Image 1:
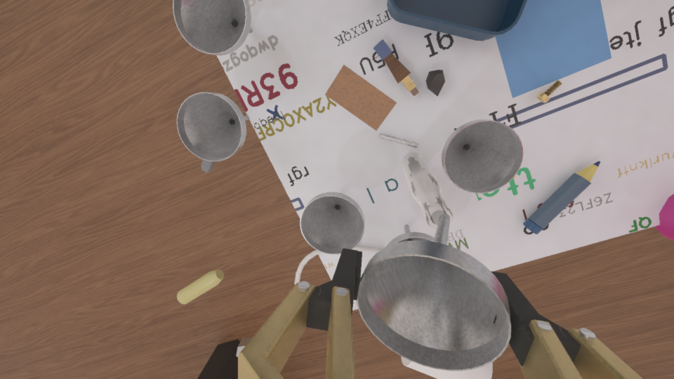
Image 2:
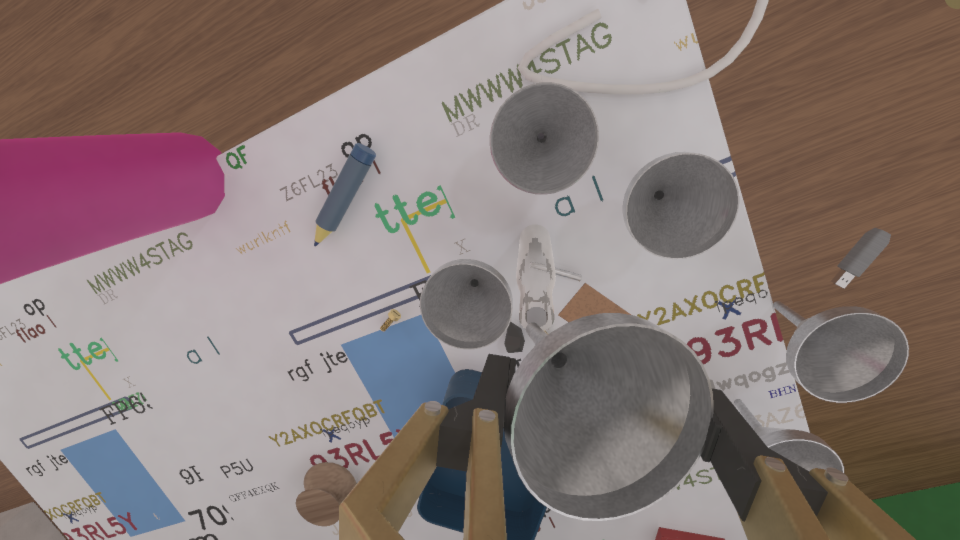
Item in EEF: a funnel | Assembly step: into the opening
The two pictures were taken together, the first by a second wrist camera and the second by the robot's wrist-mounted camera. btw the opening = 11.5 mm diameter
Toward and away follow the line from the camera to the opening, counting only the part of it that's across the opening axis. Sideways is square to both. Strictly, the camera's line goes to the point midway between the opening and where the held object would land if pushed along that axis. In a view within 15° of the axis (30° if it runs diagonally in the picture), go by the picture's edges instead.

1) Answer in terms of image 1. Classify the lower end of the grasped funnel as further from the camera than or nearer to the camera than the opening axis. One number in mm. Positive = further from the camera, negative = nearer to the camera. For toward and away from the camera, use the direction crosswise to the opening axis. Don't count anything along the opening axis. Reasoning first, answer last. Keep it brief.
Image 1: leading end at [445, 217], opening at [439, 217]
Image 2: leading end at [532, 328], opening at [536, 317]
Let g be the gap along the axis, d the offset away from image 1's camera, and s the offset to the right in image 1
s ≈ 3.3 mm
In image 1 it looks 1.4 mm out along the axis: 0.45 g + 0.89 d - 0.01 s = 1.4
In image 2 it looks 5.6 mm out along the axis: 0.42 g - 0.81 d + 0.4 s = 5.6
Solving: g = 6.7 mm, d = -1.8 mm
Final answer: -1.8

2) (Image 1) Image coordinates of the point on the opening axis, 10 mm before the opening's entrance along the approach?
[442, 224]

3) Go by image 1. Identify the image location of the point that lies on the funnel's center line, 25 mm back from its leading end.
[441, 238]

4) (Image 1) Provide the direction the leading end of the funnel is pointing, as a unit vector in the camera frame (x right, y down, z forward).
[0.40, -0.40, 0.82]

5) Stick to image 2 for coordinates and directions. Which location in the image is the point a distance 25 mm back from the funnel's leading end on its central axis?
[548, 348]

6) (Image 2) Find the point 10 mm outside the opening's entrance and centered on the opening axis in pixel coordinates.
[536, 326]

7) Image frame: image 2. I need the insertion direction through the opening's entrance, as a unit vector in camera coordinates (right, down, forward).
[0.12, -0.31, 0.94]

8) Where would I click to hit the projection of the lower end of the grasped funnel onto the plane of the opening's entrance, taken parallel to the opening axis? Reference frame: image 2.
[532, 322]

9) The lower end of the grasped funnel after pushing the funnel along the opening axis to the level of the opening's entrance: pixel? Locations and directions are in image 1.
[442, 213]

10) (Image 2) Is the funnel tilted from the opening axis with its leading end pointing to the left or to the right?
left

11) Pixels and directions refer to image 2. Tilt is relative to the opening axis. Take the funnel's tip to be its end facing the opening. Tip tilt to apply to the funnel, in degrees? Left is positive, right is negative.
-17°
